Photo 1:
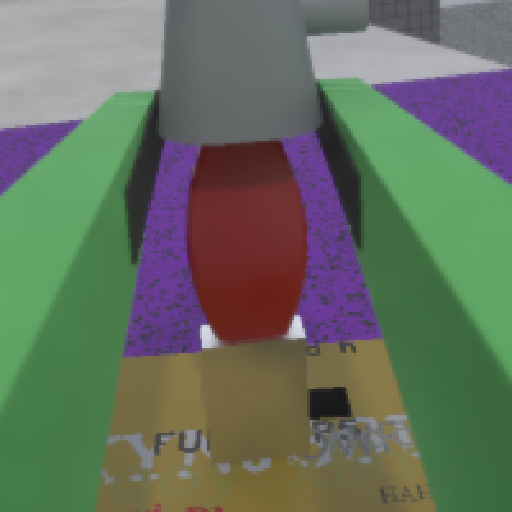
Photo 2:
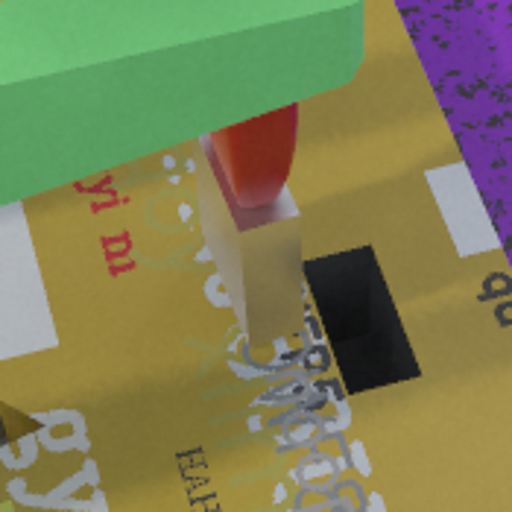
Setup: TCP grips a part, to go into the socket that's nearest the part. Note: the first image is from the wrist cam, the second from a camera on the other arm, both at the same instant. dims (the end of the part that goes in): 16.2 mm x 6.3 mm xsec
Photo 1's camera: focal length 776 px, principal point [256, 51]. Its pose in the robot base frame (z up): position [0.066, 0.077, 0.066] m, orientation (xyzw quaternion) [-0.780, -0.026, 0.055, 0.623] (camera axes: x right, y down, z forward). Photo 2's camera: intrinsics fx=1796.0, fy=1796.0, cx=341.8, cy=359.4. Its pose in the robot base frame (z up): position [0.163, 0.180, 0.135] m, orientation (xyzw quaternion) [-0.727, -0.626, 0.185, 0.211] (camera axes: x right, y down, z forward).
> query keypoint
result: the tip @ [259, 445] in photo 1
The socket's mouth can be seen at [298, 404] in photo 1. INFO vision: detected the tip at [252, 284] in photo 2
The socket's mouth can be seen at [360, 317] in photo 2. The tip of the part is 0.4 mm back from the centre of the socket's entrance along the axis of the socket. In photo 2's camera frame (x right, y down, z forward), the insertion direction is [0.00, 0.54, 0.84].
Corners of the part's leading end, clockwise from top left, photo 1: [212, 438], [302, 427], [308, 453], [213, 464]
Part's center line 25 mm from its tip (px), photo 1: [250, 309]
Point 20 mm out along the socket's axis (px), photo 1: [293, 303]
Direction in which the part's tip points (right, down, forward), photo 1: [0.05, 0.97, 0.22]
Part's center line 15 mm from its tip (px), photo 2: [245, 200]
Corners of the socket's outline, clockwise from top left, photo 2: [299, 262], [371, 244], [422, 376], [348, 395]
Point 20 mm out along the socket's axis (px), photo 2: [360, 204]
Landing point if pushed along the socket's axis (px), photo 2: [253, 286]
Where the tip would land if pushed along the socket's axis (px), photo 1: [259, 448]

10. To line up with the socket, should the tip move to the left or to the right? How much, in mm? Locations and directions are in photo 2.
11.5 mm right

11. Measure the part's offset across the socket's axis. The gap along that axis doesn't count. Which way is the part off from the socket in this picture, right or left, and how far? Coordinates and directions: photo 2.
Left, 11.5 mm

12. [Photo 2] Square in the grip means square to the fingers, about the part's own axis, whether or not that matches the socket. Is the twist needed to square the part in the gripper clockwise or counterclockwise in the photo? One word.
clockwise

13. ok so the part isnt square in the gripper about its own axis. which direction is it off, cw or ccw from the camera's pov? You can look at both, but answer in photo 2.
ccw

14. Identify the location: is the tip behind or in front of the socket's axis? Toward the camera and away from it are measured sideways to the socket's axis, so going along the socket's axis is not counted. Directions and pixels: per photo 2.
Behind

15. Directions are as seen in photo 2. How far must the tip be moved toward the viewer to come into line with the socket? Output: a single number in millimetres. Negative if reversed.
4.7

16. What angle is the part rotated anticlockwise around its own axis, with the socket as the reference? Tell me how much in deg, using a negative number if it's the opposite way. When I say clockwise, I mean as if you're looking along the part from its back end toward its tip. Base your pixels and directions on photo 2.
3
